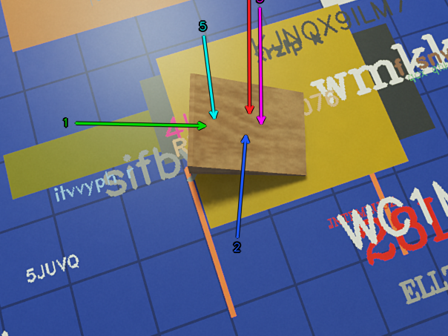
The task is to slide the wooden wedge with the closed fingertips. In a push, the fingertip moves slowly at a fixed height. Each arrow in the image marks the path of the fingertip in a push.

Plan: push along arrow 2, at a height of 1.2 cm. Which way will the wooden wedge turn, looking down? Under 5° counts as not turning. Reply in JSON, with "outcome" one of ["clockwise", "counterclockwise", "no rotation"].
{"outcome": "counterclockwise"}
